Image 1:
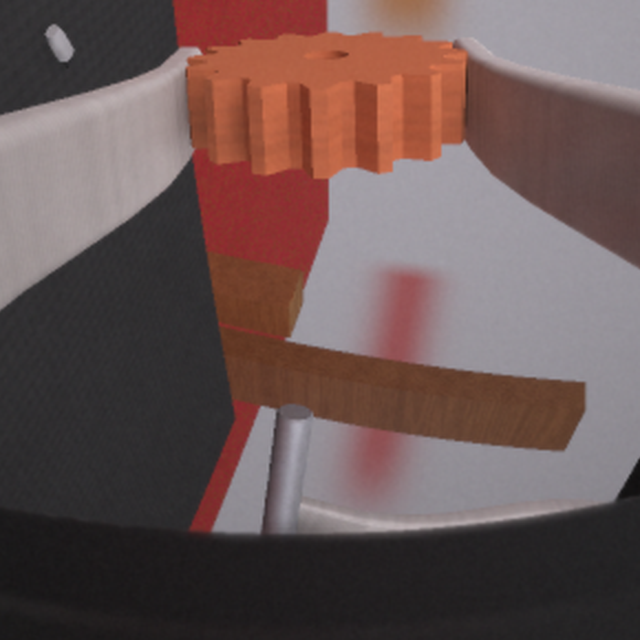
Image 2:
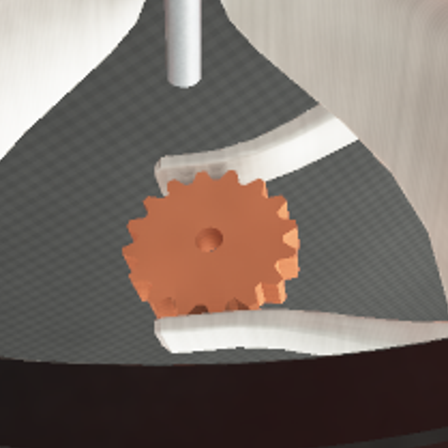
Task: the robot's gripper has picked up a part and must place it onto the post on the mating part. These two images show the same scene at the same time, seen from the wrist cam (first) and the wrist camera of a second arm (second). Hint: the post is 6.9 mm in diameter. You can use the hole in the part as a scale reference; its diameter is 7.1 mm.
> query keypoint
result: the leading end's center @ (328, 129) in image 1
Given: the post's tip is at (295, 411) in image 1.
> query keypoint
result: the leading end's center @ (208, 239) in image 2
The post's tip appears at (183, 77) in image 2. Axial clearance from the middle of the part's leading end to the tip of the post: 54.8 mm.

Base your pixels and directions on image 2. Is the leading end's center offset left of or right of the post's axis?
right
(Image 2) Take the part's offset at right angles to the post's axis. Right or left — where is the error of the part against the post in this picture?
Right
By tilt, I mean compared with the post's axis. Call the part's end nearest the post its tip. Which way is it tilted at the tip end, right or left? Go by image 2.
left
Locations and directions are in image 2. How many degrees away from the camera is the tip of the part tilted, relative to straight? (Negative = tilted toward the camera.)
-8.7°
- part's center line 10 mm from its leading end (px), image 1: (326, 68)
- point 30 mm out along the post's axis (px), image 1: (314, 264)
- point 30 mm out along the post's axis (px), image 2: (185, 177)
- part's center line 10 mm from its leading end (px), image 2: (214, 256)
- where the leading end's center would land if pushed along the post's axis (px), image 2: (211, 75)
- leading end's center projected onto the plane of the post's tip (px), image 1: (291, 426)
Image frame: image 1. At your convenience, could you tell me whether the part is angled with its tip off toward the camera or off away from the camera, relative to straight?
Away
